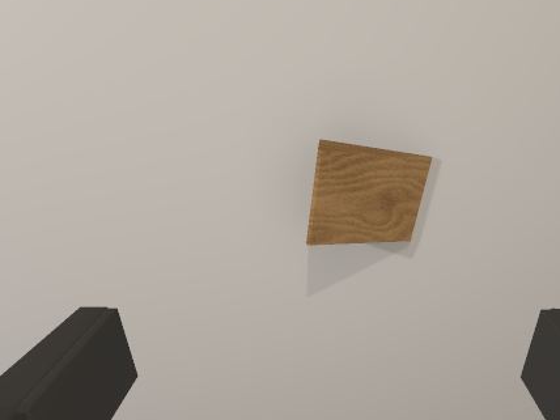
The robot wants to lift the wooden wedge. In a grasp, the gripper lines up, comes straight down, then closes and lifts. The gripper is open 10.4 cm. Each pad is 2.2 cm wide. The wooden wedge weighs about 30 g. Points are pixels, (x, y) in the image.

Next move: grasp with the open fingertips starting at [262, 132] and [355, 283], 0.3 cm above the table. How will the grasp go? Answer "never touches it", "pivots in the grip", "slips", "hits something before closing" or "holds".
slips
